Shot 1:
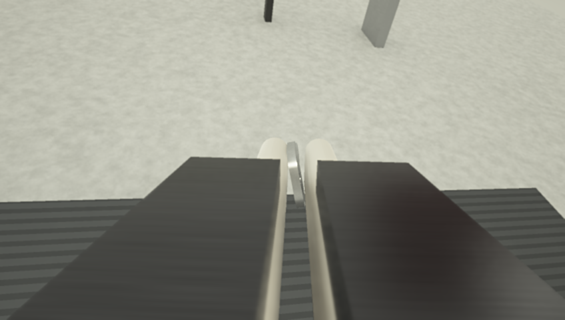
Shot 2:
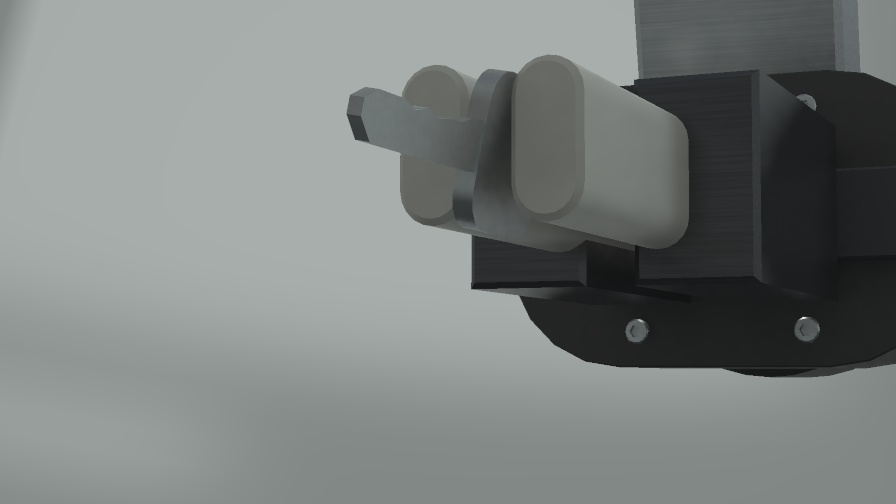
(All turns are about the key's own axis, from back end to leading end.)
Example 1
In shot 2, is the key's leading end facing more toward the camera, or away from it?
toward
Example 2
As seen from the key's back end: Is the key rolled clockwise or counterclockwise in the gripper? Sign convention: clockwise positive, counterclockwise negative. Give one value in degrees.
-12
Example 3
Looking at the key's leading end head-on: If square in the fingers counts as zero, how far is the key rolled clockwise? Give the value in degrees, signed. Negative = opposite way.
12
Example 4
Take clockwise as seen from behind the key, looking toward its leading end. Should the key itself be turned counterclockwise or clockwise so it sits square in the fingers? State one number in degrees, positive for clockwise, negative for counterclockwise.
12
